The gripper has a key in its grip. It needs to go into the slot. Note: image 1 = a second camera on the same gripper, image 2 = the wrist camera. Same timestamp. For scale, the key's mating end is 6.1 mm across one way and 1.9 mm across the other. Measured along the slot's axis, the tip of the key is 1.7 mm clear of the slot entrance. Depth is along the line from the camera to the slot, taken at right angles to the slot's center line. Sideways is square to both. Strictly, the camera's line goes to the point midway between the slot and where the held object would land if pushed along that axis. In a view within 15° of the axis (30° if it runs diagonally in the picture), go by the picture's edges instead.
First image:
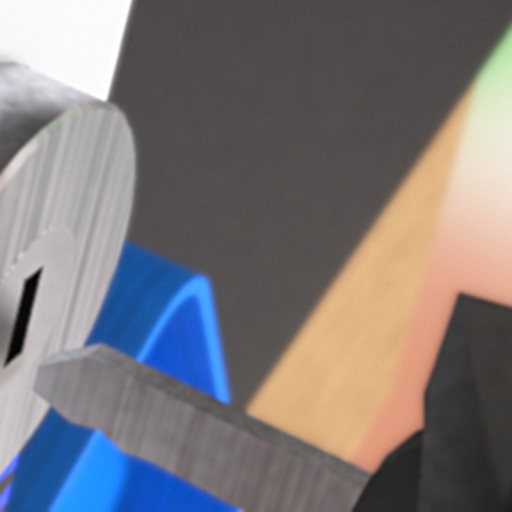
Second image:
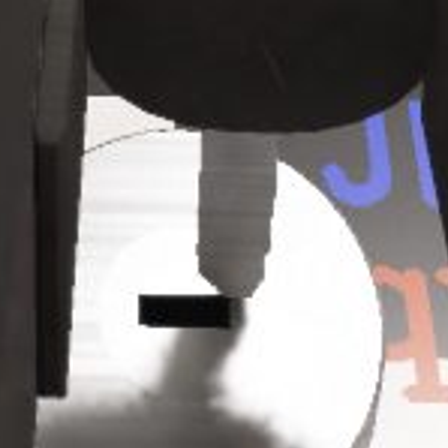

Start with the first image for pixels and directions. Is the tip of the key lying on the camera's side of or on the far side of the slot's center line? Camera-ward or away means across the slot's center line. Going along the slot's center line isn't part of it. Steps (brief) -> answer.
The first image: tip at (42, 371), slot at (22, 316)
The second image: tip at (238, 283), slot at (184, 311)
Let g be the gap along the axis, d the offset away from the first image's camera, and s the offset downward in the first image
s ≈ 2.4 mm
In the first image it looks 2.6 mm out along the axis: 0.94 g + 0.34 d = 2.6
In the second image it looks 2.0 mm out along the axis: 0.44 g + 0.77 d - 0.47 s = 2.0
Solving: g = 1.6 mm, d = 3.1 mm
So: far side
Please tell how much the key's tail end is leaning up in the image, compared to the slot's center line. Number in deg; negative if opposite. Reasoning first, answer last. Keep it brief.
Tip at (42, 371)
10 mm back along its center line: (183, 439)
If it were straight, that would be at (182, 440)
The difference has a component of 0.8 px up in the image
At about 17.07 px/mm, that's 0.8 / 17.07 = 0.0 mm
Its tail end leans asin(0.0 / 10) = 0° that way
So: 0
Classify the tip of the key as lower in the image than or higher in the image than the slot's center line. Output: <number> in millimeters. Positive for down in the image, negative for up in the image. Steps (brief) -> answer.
Tip at (42, 371), slot at (22, 316)
Gap along the axis ≈ 1.7 mm
Pushed straight in, it lands at (20, 359)
Its miss has a component of 40.0 px down in the image
Scale that way ≈ 16.69 px/mm
Offset = 40.0 / 16.69 = 2.4 mm
So: 2.4
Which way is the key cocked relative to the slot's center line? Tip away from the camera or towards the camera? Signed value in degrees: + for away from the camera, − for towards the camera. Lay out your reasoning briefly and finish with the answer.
If it were straight, the key would be seen about 72° from end-on
It's seen about 72° from end-on
Its tail end leans 72 - 72 = 0°
So: 0
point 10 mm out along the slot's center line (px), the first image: (164, 385)
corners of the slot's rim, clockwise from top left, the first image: (23, 279), (42, 264), (21, 352), (2, 368)
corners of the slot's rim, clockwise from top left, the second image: (138, 294), (229, 295), (230, 329), (138, 327)
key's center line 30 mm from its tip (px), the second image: (256, 28)
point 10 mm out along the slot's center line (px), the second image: (187, 237)
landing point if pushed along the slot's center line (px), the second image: (237, 295)
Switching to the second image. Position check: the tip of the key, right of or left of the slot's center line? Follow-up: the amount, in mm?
right, 3.7 mm
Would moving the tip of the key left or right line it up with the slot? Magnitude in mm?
left, 3.7 mm
